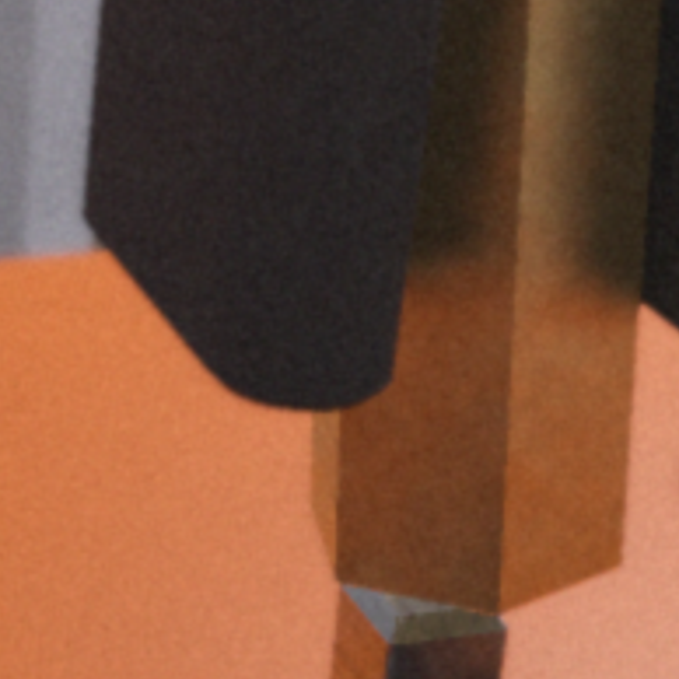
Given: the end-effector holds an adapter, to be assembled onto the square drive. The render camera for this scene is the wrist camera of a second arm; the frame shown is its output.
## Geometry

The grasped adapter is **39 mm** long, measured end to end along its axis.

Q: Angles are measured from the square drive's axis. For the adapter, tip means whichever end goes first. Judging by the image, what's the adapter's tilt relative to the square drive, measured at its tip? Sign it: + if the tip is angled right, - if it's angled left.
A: 4°
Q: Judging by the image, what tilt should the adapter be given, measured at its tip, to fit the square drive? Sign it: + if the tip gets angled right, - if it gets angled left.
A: -4°
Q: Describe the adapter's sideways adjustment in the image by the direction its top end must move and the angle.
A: Right, 4°
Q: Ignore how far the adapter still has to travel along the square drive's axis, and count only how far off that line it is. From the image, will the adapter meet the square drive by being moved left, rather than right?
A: Yes
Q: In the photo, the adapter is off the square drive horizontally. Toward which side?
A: The right side
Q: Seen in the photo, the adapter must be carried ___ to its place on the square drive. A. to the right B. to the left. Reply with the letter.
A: B
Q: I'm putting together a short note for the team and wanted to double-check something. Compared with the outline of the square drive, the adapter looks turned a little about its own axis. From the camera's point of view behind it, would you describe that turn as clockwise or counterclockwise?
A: Clockwise
